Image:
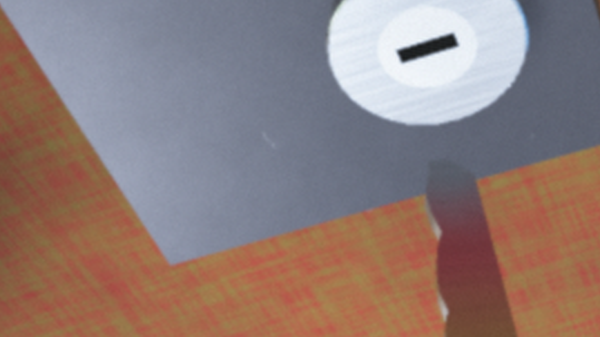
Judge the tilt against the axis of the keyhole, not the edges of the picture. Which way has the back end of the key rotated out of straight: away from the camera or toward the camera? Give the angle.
Away from the camera, 3.2°
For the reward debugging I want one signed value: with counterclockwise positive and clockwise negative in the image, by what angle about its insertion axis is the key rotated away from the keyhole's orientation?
-20.1°
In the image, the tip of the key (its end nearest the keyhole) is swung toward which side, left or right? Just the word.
left
